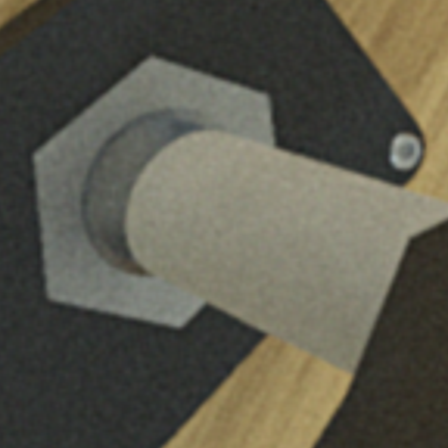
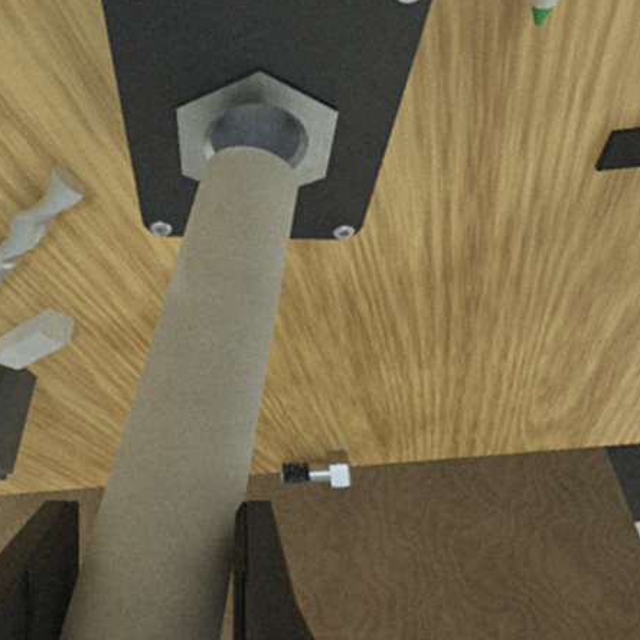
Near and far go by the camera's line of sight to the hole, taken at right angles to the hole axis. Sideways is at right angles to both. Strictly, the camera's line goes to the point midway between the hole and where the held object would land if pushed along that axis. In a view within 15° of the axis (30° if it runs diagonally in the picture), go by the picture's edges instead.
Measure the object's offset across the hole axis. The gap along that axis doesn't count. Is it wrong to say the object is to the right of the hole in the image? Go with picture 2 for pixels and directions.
Yes
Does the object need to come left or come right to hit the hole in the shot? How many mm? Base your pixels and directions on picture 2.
Right, 1.2 mm
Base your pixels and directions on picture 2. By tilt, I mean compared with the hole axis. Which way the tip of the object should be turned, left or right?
It should be turned to the left.
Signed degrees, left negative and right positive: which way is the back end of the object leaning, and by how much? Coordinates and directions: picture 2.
-11°
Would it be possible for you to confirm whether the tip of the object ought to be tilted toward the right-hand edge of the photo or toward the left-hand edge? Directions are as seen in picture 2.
It ought to be tilted toward the left-hand edge.
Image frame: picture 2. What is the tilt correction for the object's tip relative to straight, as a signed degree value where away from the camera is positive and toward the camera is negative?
+3°
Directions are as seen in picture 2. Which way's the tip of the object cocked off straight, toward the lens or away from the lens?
Toward
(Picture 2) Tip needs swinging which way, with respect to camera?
Away from the camera.
